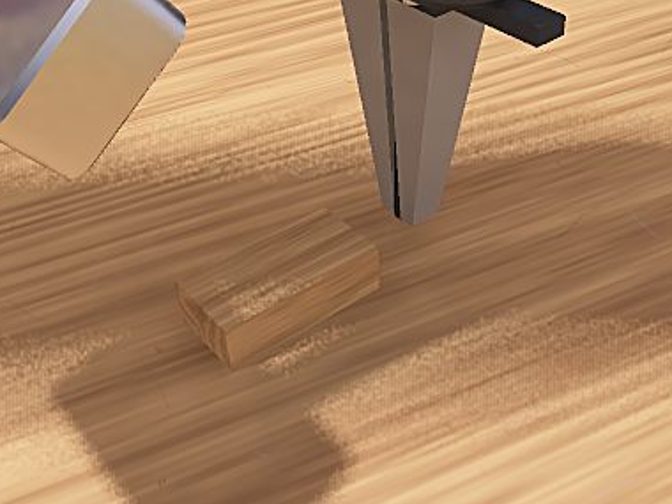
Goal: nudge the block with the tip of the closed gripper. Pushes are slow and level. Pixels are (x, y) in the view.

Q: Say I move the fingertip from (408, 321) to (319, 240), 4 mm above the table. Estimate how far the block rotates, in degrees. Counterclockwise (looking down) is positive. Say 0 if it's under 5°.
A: 51
